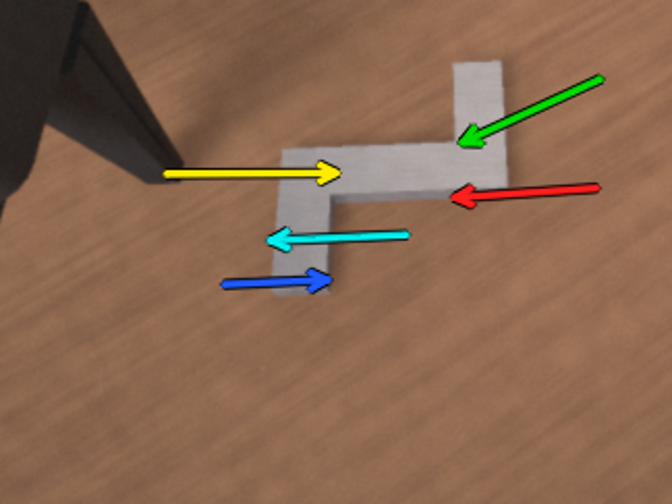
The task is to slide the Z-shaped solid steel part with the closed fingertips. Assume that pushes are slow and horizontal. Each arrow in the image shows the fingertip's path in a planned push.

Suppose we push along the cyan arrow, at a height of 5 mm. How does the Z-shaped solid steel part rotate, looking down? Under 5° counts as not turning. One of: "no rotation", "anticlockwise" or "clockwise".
clockwise
